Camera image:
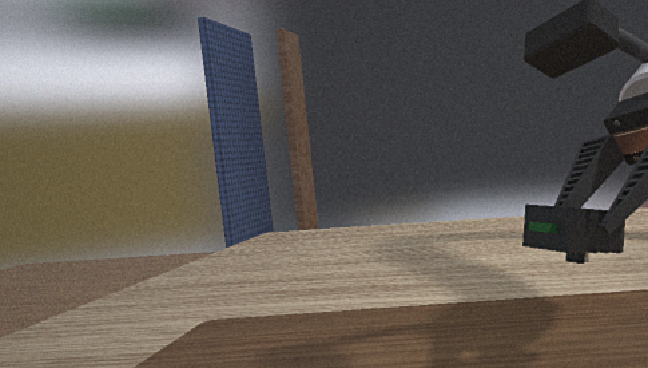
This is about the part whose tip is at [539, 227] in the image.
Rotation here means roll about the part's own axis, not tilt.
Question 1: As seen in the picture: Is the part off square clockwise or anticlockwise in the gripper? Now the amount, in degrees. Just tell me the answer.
9.5° clockwise
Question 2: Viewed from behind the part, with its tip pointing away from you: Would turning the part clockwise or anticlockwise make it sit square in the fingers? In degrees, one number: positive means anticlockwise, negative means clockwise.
-9.5
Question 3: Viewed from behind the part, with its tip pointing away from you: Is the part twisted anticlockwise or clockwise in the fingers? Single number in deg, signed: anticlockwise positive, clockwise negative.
9.5
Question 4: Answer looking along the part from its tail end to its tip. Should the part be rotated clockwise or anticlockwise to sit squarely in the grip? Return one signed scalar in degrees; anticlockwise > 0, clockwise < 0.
-9.5
